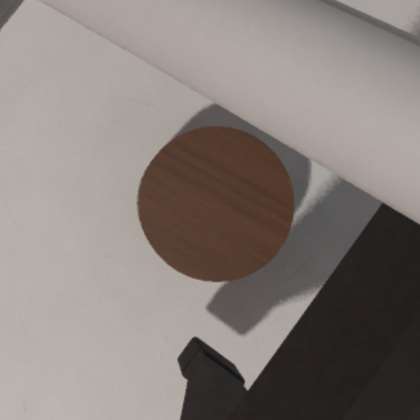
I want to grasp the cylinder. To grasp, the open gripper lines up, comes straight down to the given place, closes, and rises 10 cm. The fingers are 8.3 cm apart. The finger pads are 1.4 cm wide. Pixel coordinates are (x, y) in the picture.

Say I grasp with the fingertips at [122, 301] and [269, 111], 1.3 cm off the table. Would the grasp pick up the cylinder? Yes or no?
Yes
